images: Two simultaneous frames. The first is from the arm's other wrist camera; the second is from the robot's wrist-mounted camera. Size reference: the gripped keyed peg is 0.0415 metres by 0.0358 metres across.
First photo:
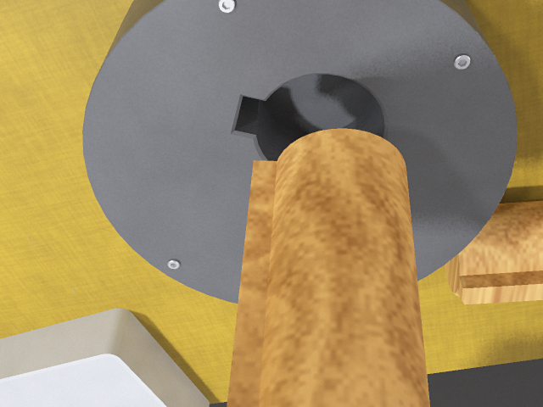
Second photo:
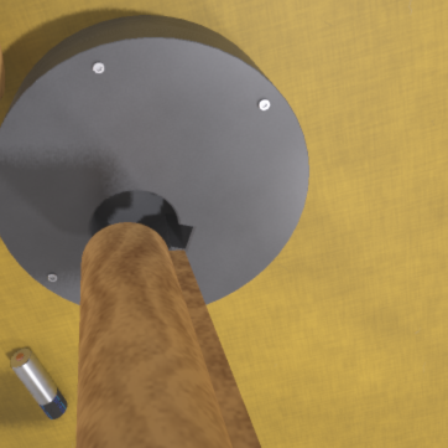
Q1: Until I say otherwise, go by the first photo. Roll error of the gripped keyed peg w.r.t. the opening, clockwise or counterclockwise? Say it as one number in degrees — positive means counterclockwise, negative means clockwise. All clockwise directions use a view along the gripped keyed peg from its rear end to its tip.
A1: +14
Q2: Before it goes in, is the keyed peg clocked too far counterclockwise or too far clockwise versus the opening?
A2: counterclockwise
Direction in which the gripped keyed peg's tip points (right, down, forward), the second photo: [-0.08, -0.27, 0.96]
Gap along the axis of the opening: 20 mm
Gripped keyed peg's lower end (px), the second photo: (125, 262)
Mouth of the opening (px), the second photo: (134, 229)
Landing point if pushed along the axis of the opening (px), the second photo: (124, 232)
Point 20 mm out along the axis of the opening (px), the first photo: (322, 174)
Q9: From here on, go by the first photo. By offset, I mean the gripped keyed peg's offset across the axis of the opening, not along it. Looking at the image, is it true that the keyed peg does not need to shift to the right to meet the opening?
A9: Yes
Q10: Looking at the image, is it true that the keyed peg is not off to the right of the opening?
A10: No
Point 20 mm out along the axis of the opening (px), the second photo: (137, 258)
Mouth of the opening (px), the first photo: (320, 133)
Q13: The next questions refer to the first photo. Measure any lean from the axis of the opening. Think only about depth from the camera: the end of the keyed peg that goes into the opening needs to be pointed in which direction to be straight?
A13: Away from the camera
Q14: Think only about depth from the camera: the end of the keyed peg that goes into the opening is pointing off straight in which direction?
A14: Toward the camera
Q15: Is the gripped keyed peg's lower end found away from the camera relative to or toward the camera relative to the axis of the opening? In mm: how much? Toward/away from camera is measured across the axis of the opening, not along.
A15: 1 mm toward
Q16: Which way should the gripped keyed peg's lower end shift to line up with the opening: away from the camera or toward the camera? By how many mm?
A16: 1 mm away
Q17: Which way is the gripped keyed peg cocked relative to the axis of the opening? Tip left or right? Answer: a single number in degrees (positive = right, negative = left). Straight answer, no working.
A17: +4
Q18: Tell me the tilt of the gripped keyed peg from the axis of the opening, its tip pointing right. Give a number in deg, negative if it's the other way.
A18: +4
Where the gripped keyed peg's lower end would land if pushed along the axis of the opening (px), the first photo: (335, 130)
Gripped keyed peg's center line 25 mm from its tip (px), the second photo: (130, 296)
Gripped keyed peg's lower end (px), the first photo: (339, 171)
